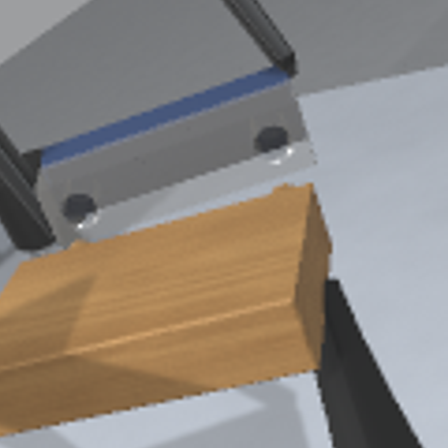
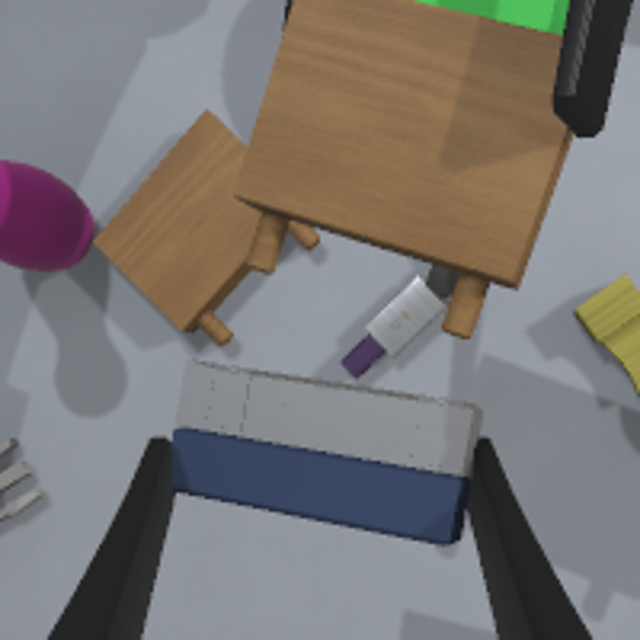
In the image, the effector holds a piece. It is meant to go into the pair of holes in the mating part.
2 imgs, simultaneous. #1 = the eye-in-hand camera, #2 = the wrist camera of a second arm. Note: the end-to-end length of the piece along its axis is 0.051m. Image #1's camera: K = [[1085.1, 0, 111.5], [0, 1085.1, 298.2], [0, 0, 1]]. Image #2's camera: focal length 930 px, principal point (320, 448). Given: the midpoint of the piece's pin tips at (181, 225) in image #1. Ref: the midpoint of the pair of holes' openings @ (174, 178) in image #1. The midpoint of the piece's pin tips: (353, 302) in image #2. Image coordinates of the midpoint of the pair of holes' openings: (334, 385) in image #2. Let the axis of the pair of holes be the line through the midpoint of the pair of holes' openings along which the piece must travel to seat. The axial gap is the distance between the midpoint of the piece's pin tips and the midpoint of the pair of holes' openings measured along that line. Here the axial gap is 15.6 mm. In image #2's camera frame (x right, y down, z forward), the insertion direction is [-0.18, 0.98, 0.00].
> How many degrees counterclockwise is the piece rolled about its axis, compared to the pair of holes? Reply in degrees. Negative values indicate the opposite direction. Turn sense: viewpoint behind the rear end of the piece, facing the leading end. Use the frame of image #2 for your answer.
1

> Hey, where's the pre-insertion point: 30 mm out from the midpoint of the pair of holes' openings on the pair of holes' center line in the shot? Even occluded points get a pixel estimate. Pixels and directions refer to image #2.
(363, 220)

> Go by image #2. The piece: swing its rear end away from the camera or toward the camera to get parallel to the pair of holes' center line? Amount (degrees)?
Away, 8 degrees

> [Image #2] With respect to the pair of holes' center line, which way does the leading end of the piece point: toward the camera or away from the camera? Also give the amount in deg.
Away, 8 degrees

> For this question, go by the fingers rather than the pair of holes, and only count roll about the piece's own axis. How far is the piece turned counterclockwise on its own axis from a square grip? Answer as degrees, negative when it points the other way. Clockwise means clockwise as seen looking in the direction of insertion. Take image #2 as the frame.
21

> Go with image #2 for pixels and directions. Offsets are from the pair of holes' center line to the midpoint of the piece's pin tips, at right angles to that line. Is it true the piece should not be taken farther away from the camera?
Yes

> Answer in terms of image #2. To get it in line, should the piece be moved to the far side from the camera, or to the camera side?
To the camera side, 2 mm.

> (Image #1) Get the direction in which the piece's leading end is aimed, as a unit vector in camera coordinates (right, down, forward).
[0.22, -0.47, 0.86]

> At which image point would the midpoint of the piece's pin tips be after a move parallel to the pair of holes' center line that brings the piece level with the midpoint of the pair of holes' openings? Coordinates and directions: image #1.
(178, 190)

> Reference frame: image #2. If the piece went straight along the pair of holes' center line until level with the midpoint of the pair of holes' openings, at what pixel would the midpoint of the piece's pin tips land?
(338, 386)

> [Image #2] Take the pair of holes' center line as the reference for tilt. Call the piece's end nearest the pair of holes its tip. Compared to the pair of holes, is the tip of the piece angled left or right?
Left.

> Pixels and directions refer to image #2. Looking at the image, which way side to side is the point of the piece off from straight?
Left

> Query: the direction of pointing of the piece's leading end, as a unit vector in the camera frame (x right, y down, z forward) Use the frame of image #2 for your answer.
[-0.32, 0.94, 0.13]

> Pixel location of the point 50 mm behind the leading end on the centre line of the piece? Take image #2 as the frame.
(446, 27)

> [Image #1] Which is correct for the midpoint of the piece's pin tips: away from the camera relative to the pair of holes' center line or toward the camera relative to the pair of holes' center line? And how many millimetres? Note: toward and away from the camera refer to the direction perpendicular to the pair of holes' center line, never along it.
Away, 3 mm

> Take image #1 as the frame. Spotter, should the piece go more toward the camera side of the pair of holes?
Yes
